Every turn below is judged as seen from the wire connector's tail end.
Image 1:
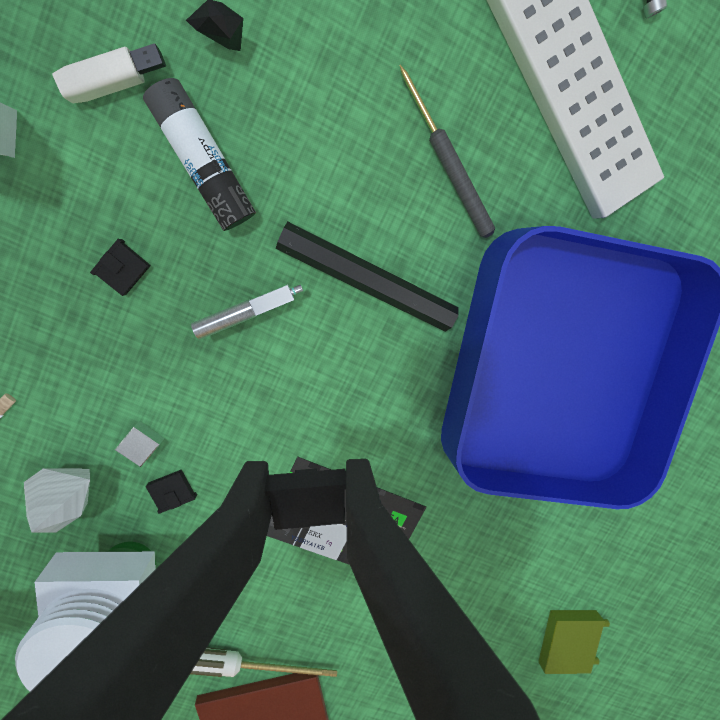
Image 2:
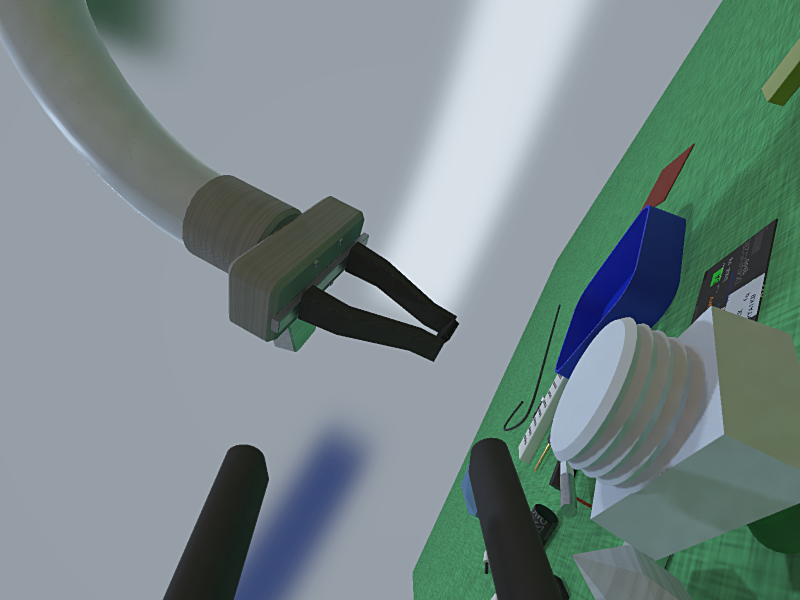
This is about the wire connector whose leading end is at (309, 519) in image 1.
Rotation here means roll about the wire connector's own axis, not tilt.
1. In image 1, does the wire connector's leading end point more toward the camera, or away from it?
away
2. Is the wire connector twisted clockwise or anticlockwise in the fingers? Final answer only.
anticlockwise
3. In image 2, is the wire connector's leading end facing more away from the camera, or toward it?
toward
